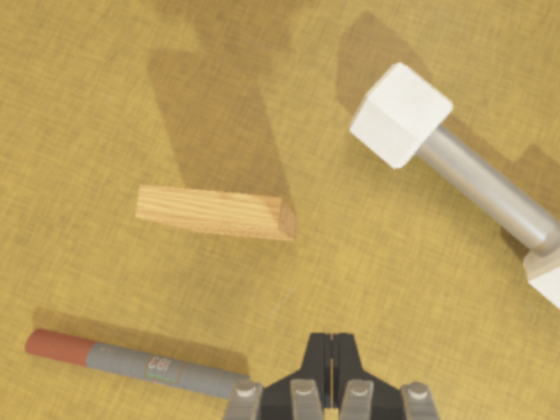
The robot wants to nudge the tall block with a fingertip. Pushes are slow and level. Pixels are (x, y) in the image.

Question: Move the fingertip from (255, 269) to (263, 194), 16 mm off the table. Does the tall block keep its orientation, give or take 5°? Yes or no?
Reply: No
